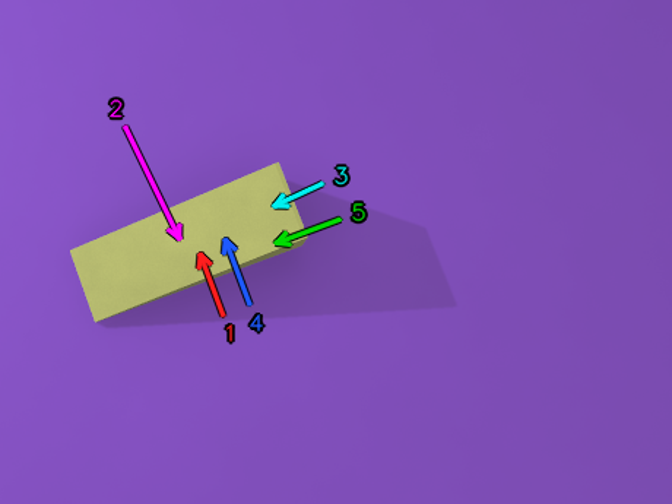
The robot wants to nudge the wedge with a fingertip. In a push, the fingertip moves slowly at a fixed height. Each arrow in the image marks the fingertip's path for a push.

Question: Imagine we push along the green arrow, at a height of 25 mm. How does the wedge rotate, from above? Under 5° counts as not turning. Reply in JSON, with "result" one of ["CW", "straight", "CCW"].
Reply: {"result": "CW"}
